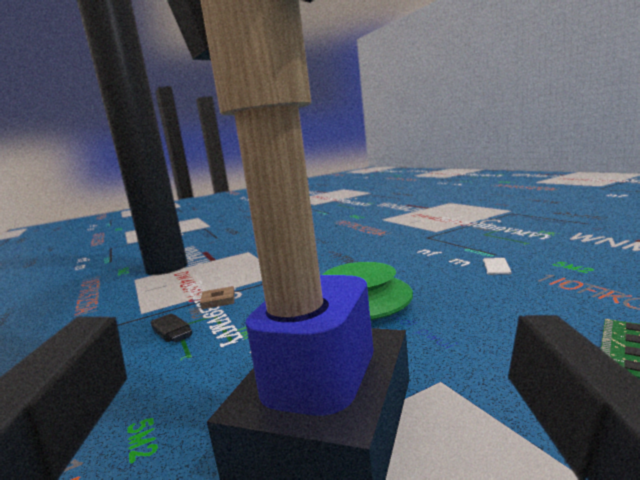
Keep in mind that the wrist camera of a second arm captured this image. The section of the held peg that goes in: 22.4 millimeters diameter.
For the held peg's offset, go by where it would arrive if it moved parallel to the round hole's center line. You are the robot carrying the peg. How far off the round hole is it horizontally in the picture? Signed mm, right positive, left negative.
-0.8 mm
